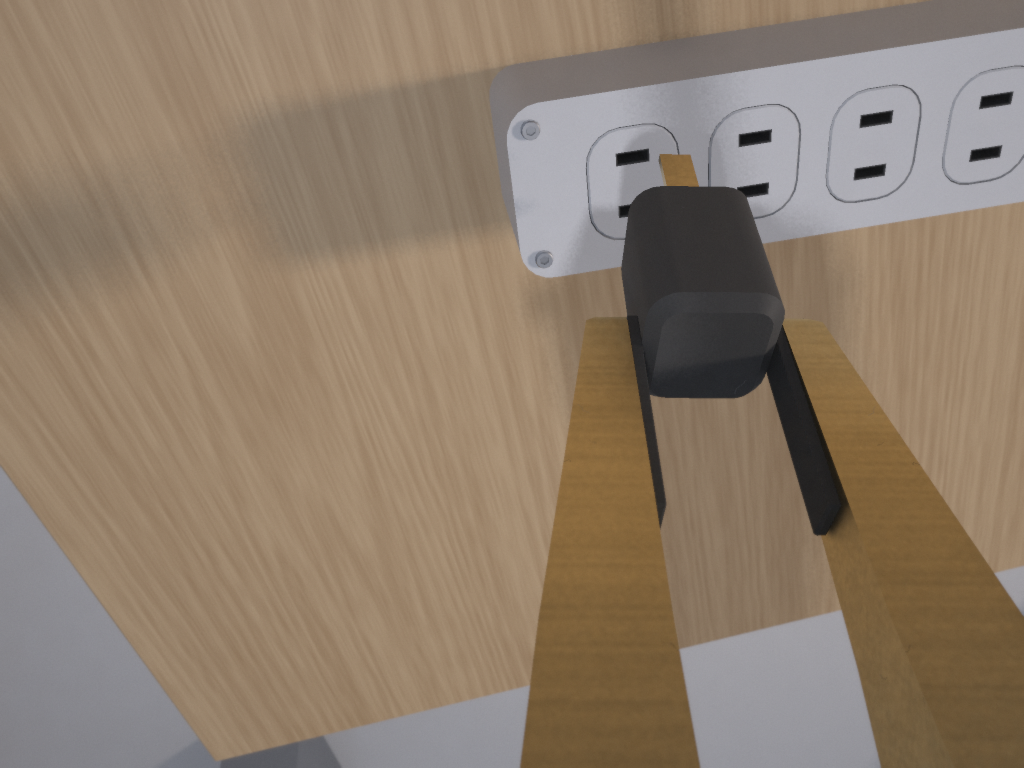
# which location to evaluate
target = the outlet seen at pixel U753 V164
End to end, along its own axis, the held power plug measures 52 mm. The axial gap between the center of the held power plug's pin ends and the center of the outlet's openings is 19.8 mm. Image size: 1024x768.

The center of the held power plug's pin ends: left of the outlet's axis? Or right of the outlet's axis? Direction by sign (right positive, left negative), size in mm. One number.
-26
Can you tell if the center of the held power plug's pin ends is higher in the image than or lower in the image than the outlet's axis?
higher
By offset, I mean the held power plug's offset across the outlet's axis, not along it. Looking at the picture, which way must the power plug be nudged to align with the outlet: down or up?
Down
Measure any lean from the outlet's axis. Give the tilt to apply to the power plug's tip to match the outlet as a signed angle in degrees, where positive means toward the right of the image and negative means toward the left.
-6.7°
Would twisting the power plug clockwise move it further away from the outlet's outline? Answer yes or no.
Yes
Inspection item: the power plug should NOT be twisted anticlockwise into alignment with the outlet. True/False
False
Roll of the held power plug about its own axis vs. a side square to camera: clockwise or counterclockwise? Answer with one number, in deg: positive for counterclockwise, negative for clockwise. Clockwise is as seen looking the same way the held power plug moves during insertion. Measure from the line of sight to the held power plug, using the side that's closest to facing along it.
-19.3
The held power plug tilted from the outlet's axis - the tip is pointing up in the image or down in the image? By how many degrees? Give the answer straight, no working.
14.1 degrees up
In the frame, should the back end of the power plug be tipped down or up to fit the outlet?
up
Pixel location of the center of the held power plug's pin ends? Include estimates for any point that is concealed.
(669, 183)
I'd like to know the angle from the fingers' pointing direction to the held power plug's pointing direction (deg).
0.0
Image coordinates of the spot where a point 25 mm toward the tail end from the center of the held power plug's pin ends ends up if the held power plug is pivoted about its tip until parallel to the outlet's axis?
(707, 227)
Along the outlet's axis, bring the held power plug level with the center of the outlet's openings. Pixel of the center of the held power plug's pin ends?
(645, 155)
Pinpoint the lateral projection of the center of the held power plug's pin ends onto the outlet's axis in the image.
(787, 193)
